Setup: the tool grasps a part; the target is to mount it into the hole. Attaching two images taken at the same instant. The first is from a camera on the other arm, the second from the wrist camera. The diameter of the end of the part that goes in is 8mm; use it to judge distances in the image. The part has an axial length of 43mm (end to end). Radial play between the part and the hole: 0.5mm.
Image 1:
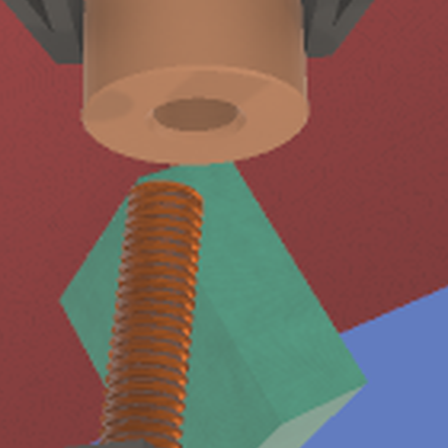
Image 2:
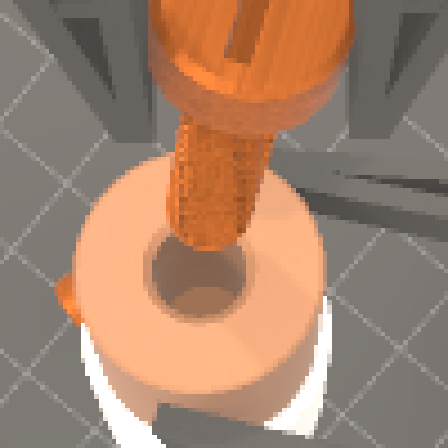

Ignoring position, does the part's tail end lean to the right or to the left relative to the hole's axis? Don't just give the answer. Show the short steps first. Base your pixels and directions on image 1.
Tip at [166, 196]
20 mm back along its center line: [146, 385]
If it were straight, that would be at [169, 390]
The difference has a component of 22.9 px to the left
At about 10.51 px/mm, that's 22.9 / 10.51 = 2.2 mm
Its tail end leans asin(2.2 / 20) = 6° that way, so its tip points to the right
Final answer: Left
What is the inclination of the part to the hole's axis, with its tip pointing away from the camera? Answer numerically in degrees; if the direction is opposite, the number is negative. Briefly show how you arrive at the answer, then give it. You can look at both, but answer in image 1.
Tip at [166, 196]
20 mm back along its center line: [146, 385]
If it were straight, that would be at [169, 390]
The difference has a component of 4.2 px nearer to the camera
At about 2.79 px/mm, that's 4.2 / 2.79 = 1.5 mm
Its tail end leans asin(1.5 / 20) = 4° that way, so its tip points further from the camera
Final answer: +4
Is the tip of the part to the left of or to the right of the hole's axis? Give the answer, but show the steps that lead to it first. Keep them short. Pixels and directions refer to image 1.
Tip at [166, 196], hole at [196, 120]
Gap along the axis ≈ 8.6 mm
Pushed straight in, it lands at [165, 120]
Its miss has a component of 30.4 px to the left
Scale that way ≈ 9.5 px/mm
Offset = 30.4 / 9.5 = 3.2 mm
Final answer: Left
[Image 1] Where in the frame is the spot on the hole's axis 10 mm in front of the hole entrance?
[198, 209]
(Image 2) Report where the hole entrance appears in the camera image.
[199, 268]
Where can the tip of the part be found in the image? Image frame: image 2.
[208, 212]
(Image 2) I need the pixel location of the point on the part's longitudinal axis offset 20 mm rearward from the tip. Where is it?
[227, 126]
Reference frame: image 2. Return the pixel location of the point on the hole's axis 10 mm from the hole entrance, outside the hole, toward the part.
[196, 240]
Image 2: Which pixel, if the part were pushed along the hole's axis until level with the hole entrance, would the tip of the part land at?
[210, 237]
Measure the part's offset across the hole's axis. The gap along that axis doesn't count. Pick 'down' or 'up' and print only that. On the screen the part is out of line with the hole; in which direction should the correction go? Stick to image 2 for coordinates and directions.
down
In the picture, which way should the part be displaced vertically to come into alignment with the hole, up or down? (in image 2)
Down
